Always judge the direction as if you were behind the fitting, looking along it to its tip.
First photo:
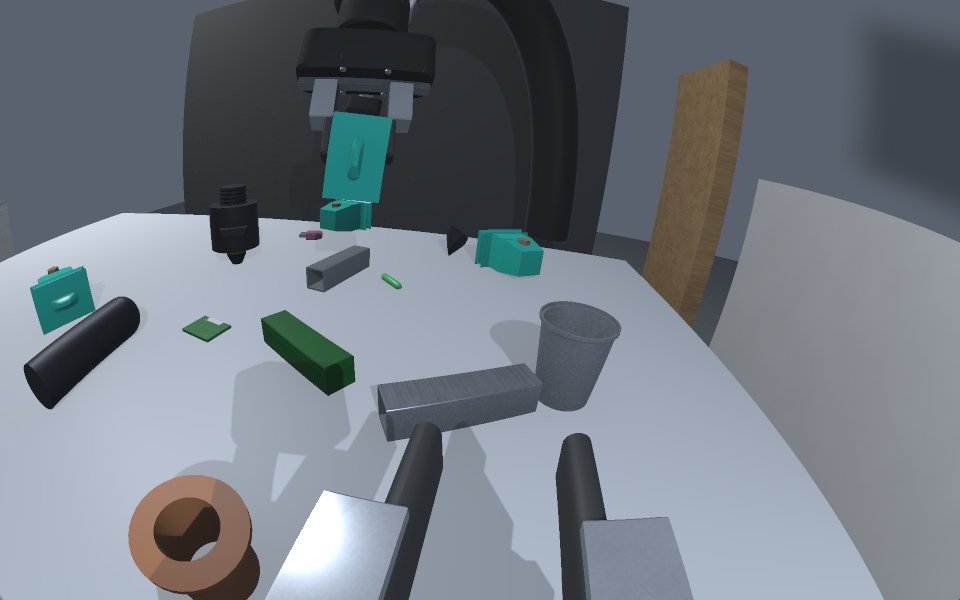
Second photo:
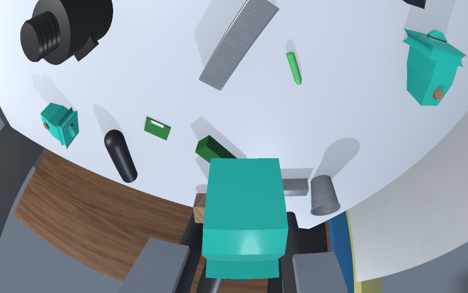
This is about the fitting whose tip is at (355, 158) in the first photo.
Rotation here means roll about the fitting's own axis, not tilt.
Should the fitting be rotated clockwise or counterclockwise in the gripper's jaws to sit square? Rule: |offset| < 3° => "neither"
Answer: clockwise
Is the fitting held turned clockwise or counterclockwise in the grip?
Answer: counterclockwise
